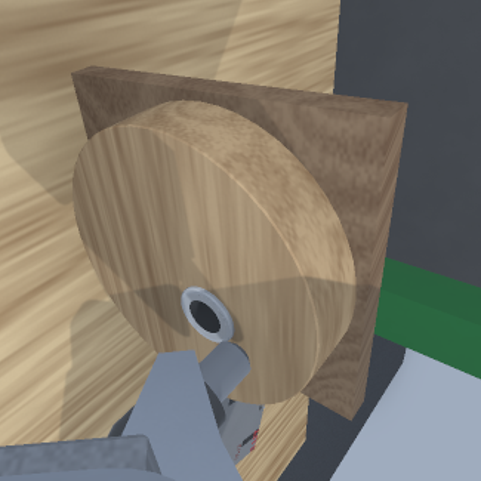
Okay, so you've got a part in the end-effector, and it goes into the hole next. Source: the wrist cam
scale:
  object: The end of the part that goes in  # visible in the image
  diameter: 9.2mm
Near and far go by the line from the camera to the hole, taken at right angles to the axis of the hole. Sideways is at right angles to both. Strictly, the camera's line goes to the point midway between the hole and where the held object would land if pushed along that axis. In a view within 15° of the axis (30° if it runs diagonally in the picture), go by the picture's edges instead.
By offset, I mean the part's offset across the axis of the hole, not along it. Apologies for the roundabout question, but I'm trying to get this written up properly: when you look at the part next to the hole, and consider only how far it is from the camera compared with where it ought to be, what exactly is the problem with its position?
It's too close to the camera

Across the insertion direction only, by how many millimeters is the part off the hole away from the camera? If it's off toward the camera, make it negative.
-2 mm

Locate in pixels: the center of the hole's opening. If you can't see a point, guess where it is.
x=204, y=316

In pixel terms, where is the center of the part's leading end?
x=237, y=353

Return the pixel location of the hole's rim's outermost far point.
x=198, y=324

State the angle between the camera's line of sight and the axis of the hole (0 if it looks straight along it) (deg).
59

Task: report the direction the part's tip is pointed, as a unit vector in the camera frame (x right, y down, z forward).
[0.67, -0.49, 0.55]

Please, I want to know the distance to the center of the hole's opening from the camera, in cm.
11.2 cm

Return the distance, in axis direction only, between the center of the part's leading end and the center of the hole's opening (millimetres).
1

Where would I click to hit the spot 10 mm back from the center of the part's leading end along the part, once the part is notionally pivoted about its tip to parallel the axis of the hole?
x=210, y=382

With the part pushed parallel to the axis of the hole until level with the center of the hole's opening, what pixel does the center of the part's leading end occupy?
x=241, y=349

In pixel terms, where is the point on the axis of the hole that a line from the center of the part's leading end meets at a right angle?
x=200, y=320
